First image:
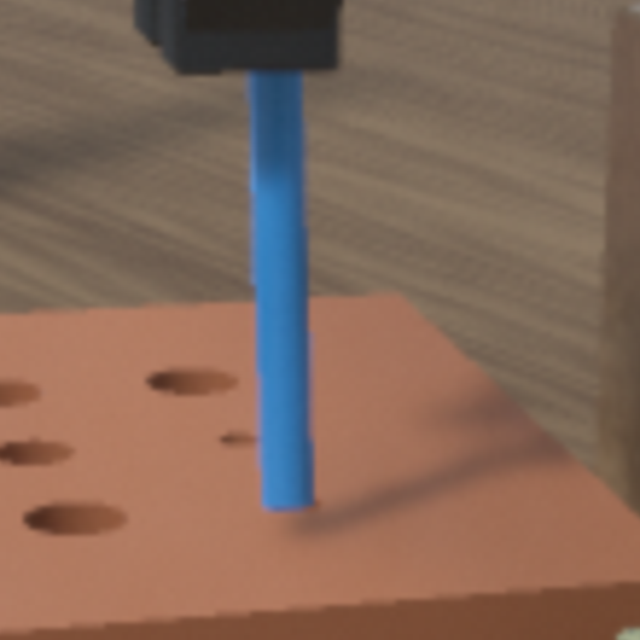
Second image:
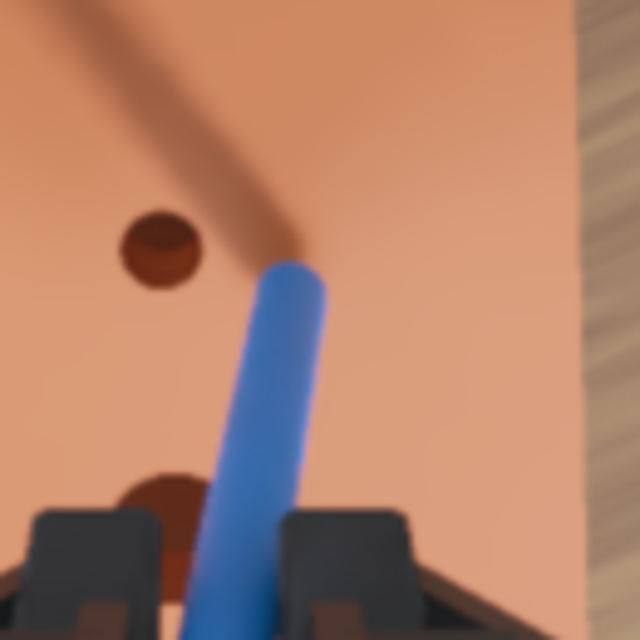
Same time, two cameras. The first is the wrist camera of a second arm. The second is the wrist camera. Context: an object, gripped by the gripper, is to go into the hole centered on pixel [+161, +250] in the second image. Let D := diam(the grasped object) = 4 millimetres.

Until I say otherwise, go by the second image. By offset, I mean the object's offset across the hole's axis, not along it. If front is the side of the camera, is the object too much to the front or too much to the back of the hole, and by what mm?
Too much to the back, 1.9 mm.
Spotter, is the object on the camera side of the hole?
No
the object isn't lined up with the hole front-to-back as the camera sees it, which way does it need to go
forward, toward the camera
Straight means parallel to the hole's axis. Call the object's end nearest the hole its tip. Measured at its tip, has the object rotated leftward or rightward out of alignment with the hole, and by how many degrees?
Rightward, 5°
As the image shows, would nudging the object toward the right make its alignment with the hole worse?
Yes
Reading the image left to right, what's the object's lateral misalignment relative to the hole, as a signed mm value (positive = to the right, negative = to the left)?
+7.1 mm
